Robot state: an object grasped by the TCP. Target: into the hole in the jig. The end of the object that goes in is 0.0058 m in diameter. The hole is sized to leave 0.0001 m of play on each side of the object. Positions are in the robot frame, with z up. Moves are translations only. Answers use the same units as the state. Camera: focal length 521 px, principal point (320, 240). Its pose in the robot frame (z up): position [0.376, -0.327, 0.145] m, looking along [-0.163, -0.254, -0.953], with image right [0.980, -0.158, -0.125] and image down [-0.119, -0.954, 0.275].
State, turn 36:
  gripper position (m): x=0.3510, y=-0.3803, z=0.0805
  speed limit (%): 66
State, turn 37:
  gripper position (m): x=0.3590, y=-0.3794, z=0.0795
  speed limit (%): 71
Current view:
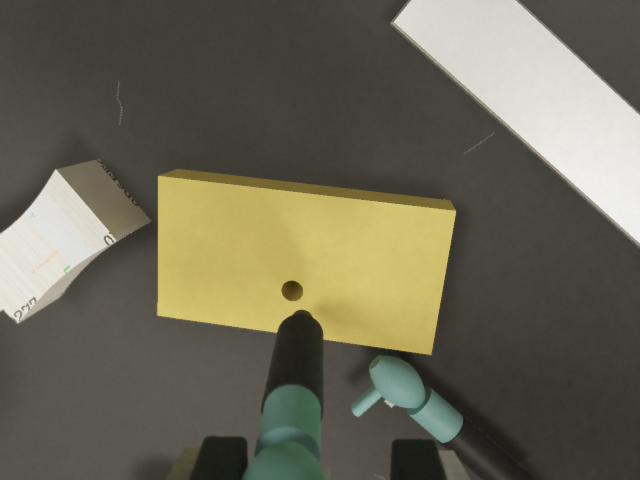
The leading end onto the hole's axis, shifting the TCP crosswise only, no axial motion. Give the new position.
x=0.3552, y=-0.3756, z=0.0795

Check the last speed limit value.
71%
